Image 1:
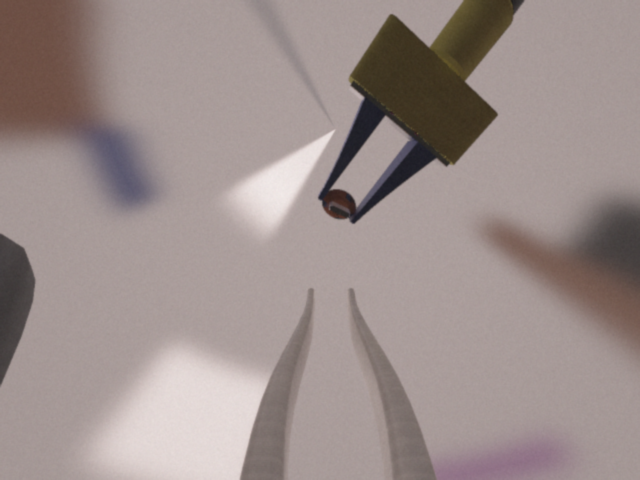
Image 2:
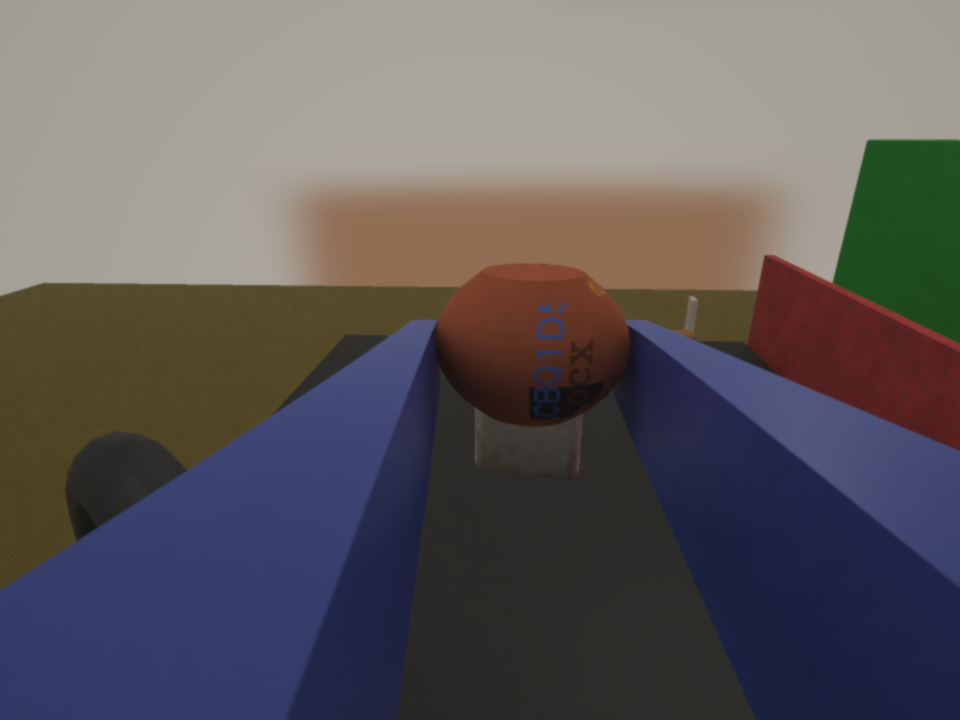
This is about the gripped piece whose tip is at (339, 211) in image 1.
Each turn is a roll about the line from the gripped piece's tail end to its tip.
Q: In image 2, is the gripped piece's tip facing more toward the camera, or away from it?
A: away
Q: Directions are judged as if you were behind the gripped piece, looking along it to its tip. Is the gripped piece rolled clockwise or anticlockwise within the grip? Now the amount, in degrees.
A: clockwise, 10.4°
